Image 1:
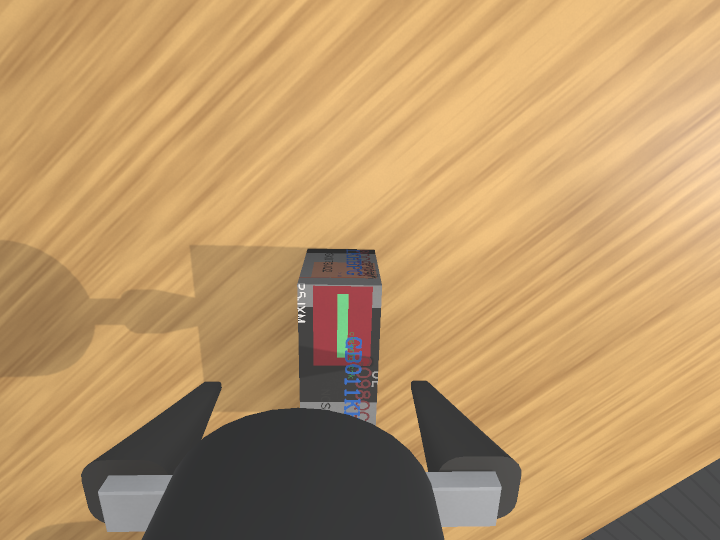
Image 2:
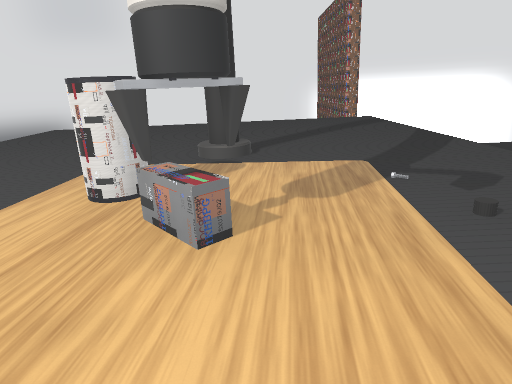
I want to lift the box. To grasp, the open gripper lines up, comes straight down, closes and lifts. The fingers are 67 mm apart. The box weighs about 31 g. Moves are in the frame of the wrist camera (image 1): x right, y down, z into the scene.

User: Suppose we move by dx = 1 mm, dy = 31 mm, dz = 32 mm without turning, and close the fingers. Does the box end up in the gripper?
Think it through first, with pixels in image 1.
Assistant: Open fingertips: (248, 438) and (405, 436)
Their height above the table: 41 mm
Way in: clear.
The fingers overlap it by 4 mm from their tips.
Width at the pads: 30 mm
Once gripped, the pads press on it head-on.
Weight: about 31 g
Center of mass: (339, 357), 28 mm horizontally from the middle of where it's gripped
The pads can hold that.
Answer: Yes

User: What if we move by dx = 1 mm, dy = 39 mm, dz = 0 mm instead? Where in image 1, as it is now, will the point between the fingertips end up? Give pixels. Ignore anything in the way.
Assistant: (318, 494)

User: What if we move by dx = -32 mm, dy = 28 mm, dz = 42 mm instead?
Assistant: (254, 422)

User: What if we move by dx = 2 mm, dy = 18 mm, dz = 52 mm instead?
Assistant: (332, 395)

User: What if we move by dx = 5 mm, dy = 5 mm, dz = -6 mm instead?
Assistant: (329, 405)
